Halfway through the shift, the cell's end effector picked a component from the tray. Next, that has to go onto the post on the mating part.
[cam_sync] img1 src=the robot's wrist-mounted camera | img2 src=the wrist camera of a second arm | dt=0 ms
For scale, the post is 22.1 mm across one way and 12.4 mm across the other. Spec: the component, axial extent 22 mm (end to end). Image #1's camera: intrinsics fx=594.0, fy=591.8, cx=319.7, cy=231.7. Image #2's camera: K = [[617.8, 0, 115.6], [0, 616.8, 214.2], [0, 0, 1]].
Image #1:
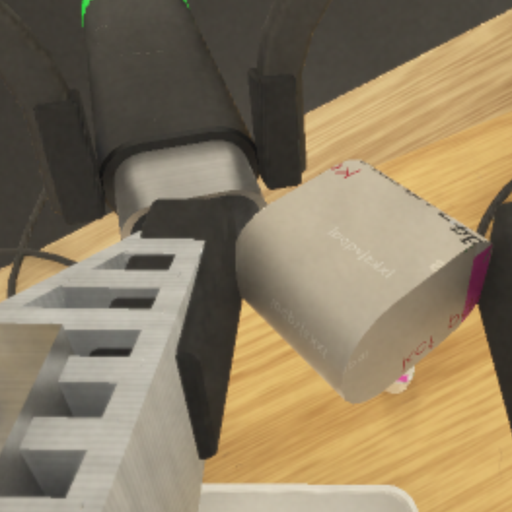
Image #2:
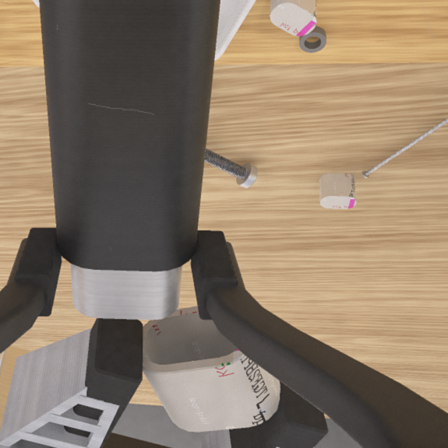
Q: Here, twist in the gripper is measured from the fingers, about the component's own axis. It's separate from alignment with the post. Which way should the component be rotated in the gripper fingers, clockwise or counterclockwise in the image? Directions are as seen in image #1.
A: Clockwise
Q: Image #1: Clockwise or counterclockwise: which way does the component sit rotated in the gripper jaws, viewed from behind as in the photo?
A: Counterclockwise
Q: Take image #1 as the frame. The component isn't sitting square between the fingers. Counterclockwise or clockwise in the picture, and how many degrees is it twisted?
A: Counterclockwise, 4°
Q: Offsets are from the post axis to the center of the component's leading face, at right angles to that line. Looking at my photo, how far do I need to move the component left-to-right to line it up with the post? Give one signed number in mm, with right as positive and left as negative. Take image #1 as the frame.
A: -14.7 mm
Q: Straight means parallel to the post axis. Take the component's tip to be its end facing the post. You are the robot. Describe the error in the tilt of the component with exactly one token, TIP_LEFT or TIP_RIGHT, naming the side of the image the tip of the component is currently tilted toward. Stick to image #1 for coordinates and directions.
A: TIP_LEFT
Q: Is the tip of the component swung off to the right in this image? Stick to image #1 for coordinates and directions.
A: No.
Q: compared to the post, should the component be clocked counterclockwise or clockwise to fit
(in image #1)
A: clockwise
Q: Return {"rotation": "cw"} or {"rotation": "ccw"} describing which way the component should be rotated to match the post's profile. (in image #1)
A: {"rotation": "cw"}
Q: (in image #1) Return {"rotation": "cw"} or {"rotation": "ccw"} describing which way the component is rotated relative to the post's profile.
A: {"rotation": "ccw"}
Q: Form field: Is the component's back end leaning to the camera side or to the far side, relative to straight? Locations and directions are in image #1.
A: The back end leans 7° to the far side.
